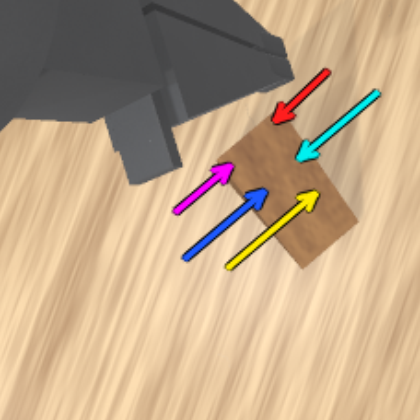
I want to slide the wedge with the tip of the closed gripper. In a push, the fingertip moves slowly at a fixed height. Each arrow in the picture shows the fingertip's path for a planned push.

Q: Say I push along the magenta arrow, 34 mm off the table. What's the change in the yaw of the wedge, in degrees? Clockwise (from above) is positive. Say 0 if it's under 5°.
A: 14
